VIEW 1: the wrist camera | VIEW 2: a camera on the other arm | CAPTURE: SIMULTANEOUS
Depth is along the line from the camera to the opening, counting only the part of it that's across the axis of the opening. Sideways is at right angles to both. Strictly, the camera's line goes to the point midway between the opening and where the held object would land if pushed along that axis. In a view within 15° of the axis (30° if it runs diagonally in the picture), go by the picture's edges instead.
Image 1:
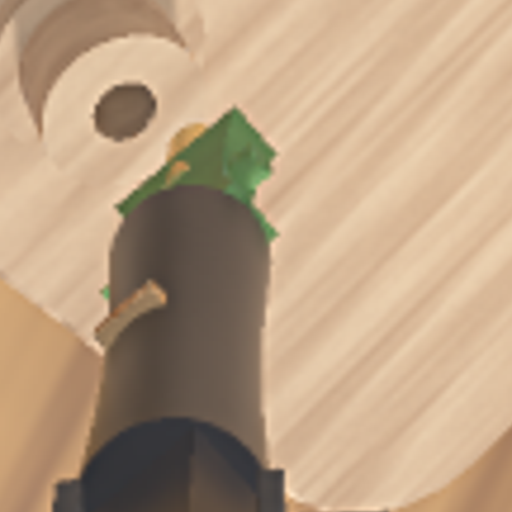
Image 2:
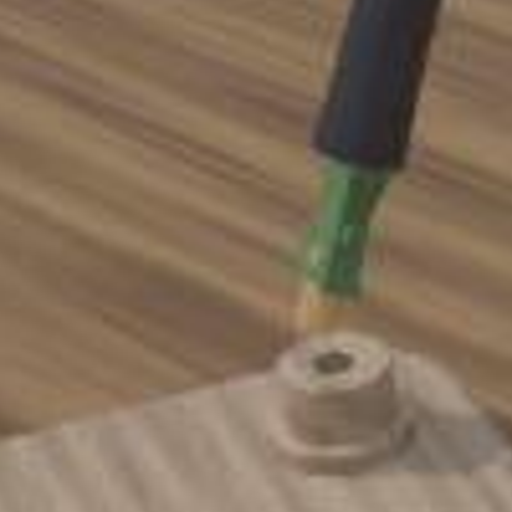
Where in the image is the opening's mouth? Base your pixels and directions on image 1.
[125, 111]
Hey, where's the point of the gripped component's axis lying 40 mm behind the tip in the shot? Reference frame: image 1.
[177, 452]
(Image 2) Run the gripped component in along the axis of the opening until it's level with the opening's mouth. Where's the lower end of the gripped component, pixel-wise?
[320, 378]
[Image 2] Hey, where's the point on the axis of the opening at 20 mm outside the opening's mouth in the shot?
[310, 184]
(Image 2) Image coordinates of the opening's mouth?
[333, 361]
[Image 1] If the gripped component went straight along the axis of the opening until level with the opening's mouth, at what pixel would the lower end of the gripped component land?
[172, 103]
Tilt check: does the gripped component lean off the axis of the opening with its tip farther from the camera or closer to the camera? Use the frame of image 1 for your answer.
farther
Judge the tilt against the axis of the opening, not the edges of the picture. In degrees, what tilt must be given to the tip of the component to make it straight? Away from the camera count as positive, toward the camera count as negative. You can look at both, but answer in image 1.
-20°
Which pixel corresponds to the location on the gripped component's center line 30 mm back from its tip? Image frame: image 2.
[387, 37]
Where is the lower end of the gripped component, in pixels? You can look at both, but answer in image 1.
[198, 149]
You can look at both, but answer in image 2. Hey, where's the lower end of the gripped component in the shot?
[313, 329]
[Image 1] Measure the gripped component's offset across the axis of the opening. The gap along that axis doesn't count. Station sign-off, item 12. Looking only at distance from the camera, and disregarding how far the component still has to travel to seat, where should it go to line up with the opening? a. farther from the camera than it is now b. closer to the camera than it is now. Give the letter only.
b
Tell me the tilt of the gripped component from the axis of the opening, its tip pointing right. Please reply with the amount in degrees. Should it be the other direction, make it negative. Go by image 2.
-21
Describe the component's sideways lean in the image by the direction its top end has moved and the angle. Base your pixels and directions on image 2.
Right, 21°
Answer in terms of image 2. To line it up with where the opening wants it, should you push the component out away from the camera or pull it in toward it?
Push out
